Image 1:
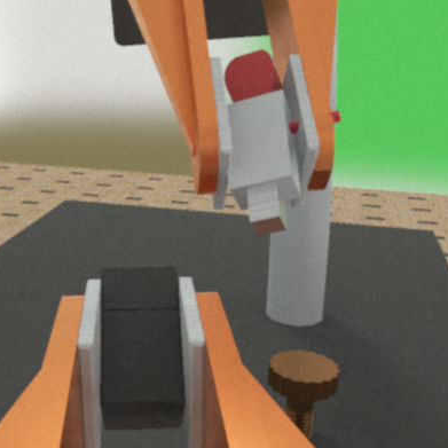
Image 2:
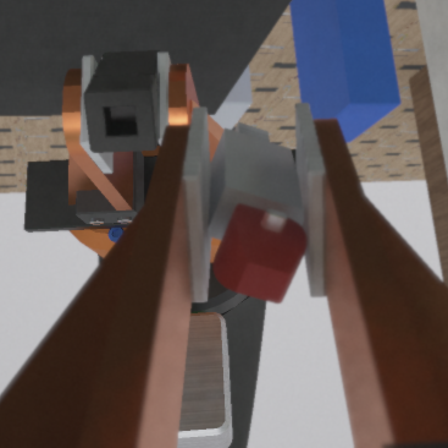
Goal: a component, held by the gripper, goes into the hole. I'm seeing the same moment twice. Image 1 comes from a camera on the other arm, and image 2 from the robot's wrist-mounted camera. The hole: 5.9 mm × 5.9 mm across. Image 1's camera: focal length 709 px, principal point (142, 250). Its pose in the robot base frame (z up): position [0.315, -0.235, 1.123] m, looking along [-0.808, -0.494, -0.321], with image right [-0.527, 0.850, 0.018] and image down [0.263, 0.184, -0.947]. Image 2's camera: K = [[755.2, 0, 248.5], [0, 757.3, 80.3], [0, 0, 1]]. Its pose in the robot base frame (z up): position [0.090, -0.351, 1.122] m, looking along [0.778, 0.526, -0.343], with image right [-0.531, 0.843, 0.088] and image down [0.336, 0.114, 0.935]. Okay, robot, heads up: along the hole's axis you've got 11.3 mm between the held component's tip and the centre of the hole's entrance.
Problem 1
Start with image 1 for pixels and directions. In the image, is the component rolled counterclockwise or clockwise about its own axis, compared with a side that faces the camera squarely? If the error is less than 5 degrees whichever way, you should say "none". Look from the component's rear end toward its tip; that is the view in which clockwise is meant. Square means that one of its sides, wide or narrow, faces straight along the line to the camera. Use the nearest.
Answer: Clockwise

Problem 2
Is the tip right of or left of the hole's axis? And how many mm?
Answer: Right, 23.8 mm

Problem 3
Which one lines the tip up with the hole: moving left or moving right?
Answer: Left

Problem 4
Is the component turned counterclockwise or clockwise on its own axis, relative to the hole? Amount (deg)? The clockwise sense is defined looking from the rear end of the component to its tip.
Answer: Clockwise, 23 degrees

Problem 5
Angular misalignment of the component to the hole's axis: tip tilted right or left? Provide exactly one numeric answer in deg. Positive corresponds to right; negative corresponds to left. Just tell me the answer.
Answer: -2

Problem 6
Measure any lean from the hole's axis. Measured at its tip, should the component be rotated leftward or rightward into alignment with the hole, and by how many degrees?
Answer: Rightward, 2°

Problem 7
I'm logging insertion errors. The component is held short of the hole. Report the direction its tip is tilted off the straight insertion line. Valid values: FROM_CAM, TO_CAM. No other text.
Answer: FROM_CAM

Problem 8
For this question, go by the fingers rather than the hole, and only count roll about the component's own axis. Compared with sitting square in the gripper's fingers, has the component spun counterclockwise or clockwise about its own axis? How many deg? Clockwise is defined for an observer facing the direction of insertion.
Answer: Clockwise, 23 degrees
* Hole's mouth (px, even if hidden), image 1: (139, 283)
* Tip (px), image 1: (268, 226)
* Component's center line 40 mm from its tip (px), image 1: (251, 64)
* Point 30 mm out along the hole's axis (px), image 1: (136, 148)
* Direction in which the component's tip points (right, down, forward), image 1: [0.00, 0.87, -0.49]
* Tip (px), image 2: (247, 139)
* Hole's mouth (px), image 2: (120, 121)
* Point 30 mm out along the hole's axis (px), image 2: (93, 198)
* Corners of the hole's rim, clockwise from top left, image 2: (103, 107), (134, 106), (137, 135), (106, 136)
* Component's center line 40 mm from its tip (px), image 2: (262, 278)
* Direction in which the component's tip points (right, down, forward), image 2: [-0.05, -0.37, 0.93]
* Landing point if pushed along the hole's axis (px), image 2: (246, 114)
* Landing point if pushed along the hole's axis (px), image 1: (276, 280)

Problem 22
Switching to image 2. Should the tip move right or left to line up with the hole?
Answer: Left
